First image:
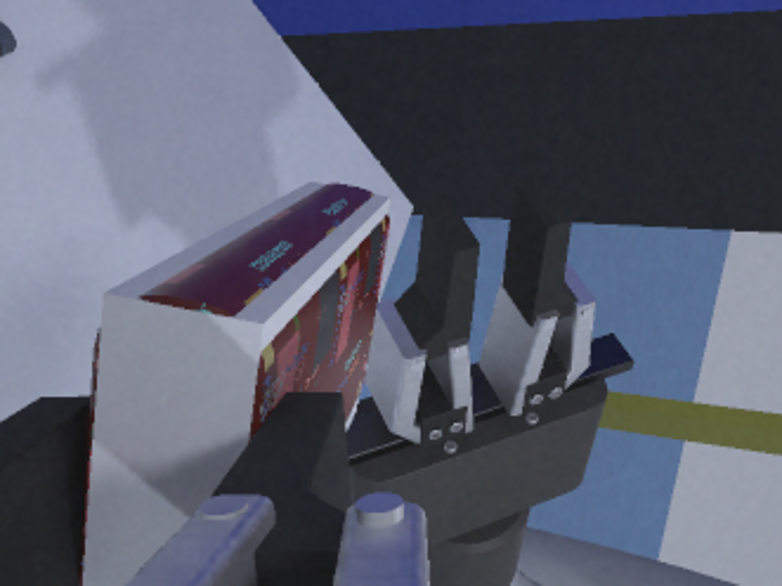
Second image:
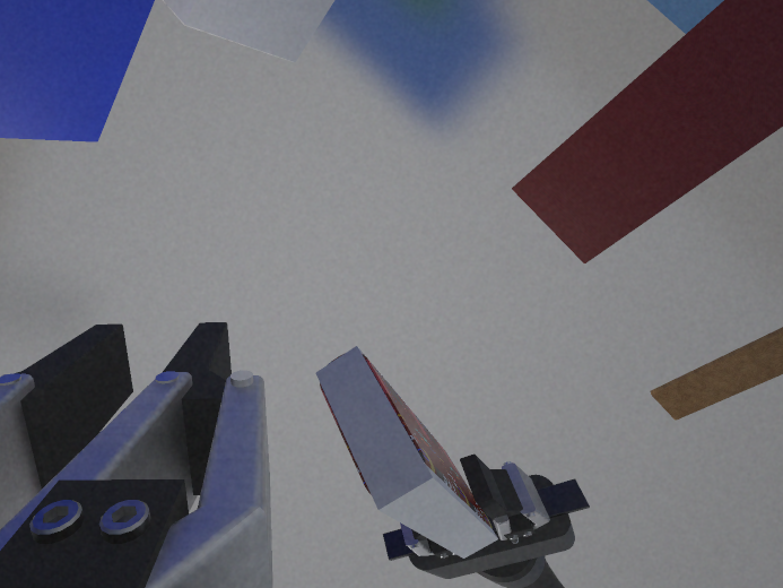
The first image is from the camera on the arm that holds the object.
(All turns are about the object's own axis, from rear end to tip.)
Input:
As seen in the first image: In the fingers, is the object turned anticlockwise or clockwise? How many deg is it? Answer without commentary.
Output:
Clockwise, 13°
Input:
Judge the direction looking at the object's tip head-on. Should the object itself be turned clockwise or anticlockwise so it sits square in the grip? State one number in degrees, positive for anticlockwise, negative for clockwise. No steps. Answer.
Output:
-13
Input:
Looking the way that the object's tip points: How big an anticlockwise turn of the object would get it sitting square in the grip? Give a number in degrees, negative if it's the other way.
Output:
13
